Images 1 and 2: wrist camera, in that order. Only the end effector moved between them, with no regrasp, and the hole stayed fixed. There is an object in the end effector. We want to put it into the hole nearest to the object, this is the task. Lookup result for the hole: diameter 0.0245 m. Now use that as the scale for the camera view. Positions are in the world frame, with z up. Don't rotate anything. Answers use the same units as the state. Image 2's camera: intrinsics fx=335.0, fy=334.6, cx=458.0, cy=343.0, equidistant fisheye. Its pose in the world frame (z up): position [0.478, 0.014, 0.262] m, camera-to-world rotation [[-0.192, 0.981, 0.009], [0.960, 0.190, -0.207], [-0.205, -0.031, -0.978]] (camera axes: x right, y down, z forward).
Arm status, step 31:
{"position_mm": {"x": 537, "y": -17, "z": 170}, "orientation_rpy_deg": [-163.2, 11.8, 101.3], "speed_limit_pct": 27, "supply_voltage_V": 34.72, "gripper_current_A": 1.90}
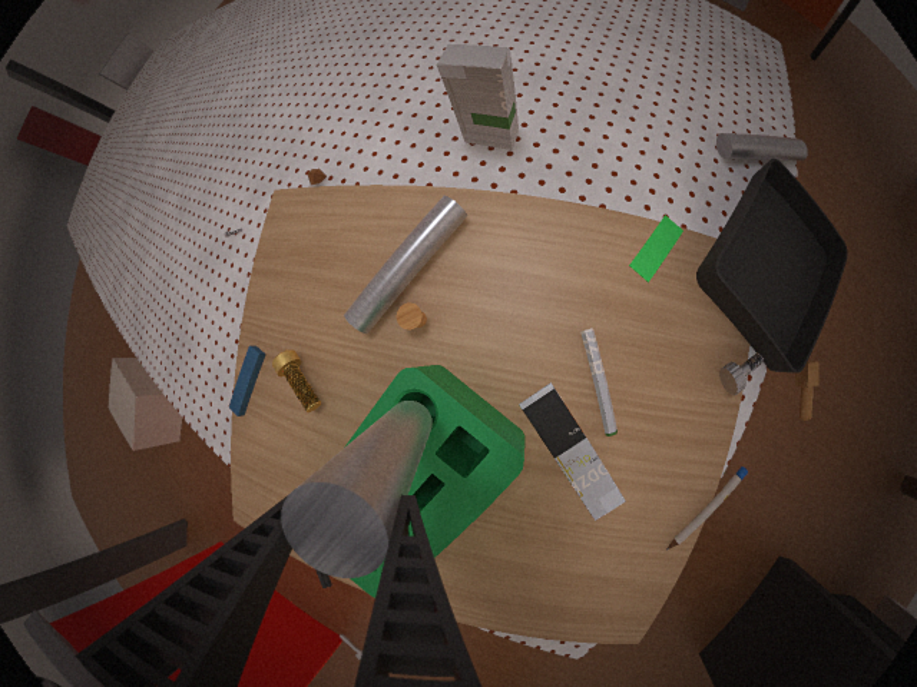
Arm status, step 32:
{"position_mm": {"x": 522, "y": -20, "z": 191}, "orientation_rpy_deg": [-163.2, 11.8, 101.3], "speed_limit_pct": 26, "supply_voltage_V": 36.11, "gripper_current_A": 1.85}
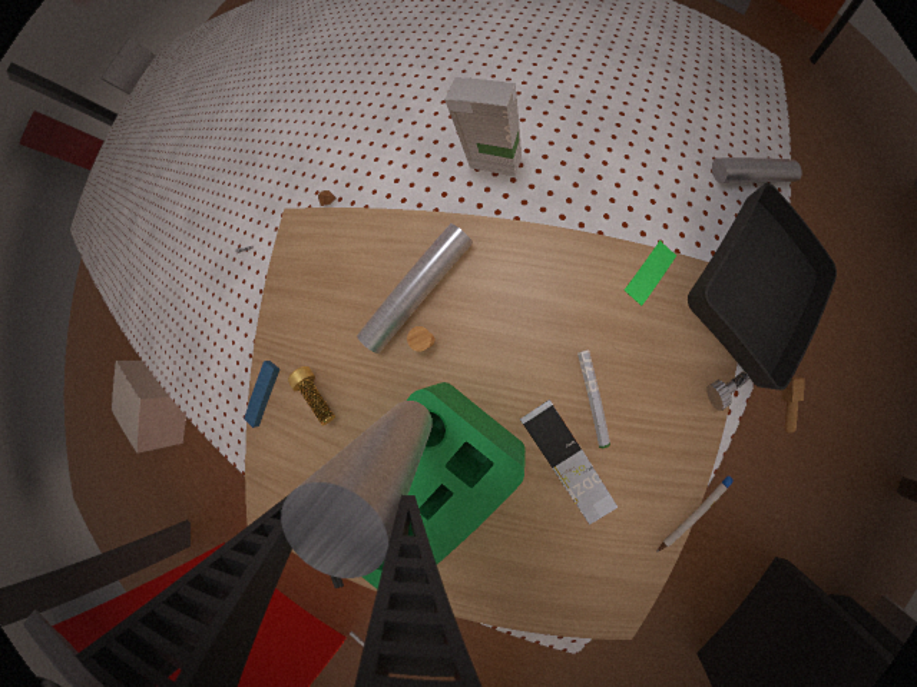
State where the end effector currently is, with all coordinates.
{"x": 522, "y": -20, "z": 191}

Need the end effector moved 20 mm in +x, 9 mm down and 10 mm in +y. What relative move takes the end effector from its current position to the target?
{"x": 20, "y": 10, "z": -9}

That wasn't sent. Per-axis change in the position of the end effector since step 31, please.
{"x": -15, "y": -3, "z": 21}
